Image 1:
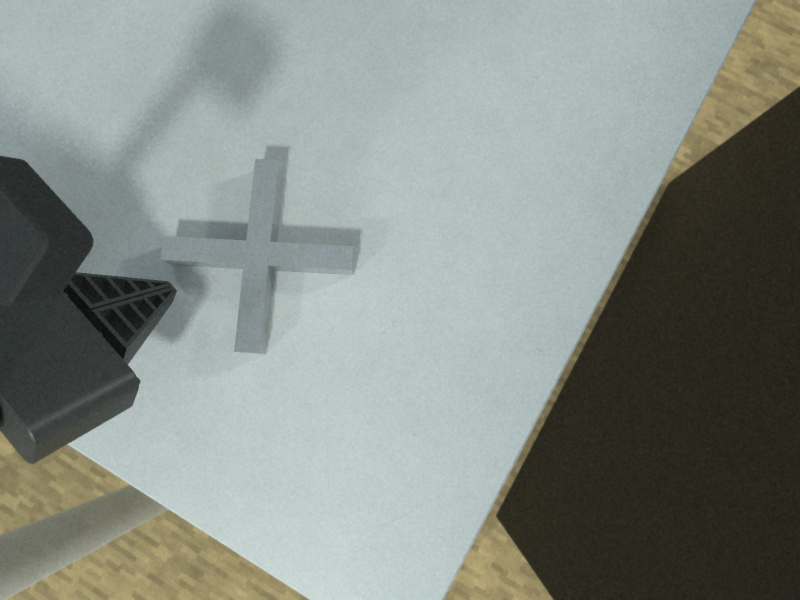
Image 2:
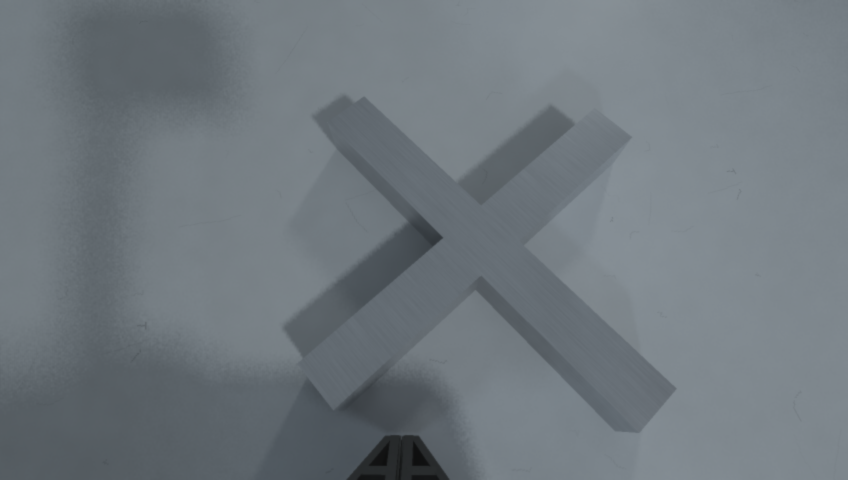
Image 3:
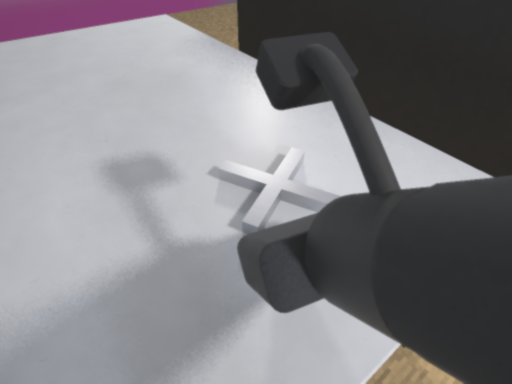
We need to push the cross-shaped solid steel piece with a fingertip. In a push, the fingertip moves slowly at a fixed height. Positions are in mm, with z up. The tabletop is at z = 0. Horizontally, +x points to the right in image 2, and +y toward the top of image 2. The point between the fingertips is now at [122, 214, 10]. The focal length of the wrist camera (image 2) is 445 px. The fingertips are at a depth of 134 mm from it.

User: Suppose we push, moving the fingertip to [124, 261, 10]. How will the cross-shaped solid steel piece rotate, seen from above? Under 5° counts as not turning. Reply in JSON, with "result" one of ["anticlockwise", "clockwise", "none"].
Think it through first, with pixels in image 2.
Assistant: The push goes from [402, 452] to [410, 299].
In image 2, it goes mostly up.
The center of mass is at [478, 248].
The push's line passes left of the center of mass.
Pushing up, left of the center of mass, turns it clockwise.
Answer: {"result": "clockwise"}

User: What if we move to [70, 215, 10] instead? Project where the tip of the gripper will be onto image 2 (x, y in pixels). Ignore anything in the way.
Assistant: [231, 448]

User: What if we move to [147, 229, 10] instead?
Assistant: [482, 397]
